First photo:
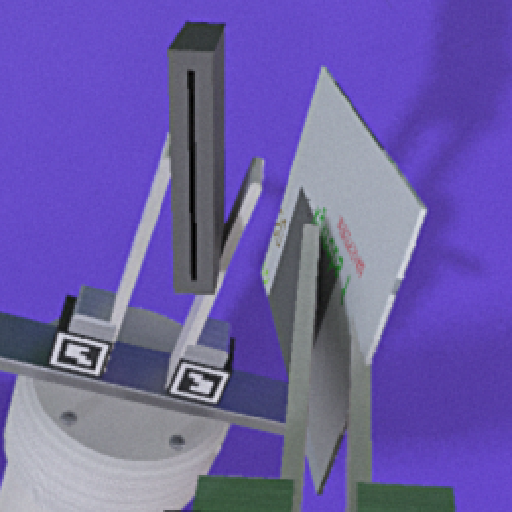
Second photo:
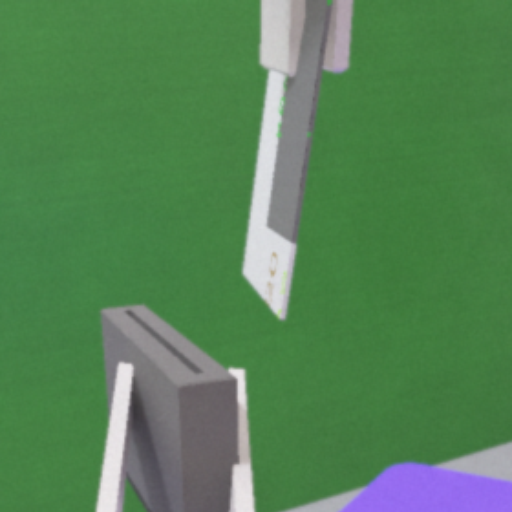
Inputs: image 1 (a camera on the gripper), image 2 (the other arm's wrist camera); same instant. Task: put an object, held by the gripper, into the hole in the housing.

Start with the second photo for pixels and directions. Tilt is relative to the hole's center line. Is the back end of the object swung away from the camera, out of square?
Yes
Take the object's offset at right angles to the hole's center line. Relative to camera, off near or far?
Far
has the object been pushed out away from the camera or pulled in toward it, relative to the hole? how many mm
pushed out away from the camera, 12.4 mm
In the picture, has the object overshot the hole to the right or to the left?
It has overshot to the right.
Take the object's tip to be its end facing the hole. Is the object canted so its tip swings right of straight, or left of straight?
Left
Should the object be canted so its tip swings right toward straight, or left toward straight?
Right
